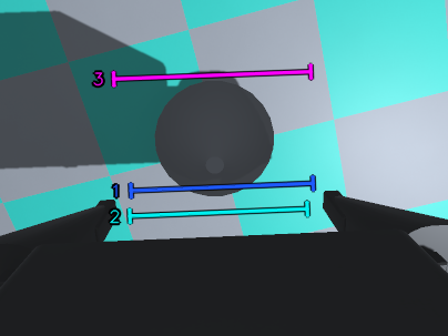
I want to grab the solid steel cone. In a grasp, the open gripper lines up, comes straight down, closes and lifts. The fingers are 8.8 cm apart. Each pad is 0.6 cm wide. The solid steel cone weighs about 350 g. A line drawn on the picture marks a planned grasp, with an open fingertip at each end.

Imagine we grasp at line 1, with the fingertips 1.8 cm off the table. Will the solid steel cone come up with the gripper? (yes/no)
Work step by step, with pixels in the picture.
Open fingertips: [131, 190] and [313, 183]
Way in: clear.
The fingers overlap it by 0.4 cm from their tips.
They only catch its edge, so the first finger pushes it aside.
Answer: no
